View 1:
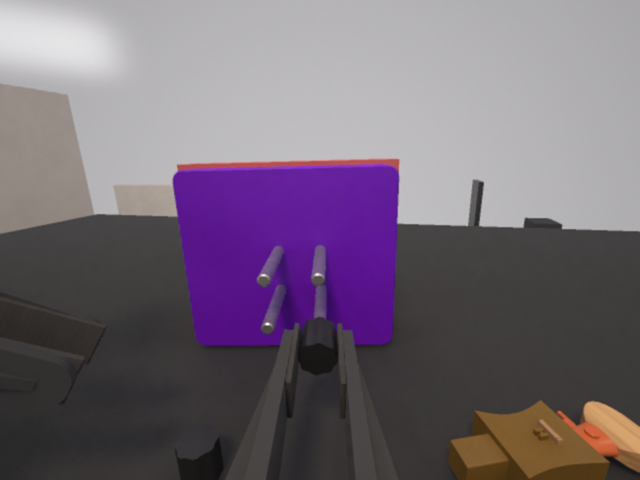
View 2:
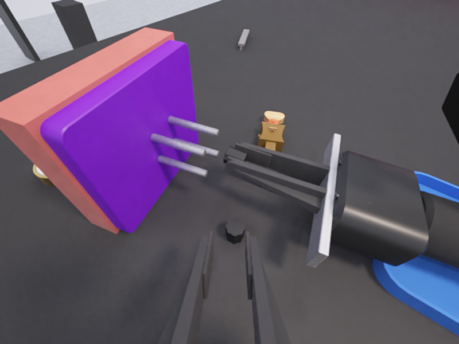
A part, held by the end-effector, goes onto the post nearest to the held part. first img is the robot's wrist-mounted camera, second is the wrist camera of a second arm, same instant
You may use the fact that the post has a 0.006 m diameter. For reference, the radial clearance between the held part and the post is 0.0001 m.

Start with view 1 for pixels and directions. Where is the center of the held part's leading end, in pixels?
(318,331)
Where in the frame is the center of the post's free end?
(319,329)
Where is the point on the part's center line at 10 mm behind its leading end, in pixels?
(318,347)
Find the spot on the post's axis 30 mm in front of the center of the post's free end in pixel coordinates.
(317,374)
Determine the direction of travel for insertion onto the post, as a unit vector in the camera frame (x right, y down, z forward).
[0.02, -0.27, 0.96]
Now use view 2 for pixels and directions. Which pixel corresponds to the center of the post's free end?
(218,154)
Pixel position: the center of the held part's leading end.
(226,154)
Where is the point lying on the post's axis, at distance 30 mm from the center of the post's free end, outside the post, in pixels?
(251,164)
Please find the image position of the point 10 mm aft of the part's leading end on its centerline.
(237,158)
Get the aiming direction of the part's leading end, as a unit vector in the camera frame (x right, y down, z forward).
[-0.92, -0.37, 0.15]
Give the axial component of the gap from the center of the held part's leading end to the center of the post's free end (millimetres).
7.7
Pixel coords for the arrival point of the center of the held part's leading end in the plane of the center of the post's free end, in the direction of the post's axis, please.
(218,151)
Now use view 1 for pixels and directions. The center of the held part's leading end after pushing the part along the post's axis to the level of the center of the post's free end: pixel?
(319,322)
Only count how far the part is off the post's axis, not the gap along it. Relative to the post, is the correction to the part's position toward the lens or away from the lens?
Away from the lens
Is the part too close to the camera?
Yes.
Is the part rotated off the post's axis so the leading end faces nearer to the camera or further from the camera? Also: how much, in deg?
6.1° nearer
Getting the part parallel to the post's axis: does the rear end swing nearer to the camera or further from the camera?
nearer
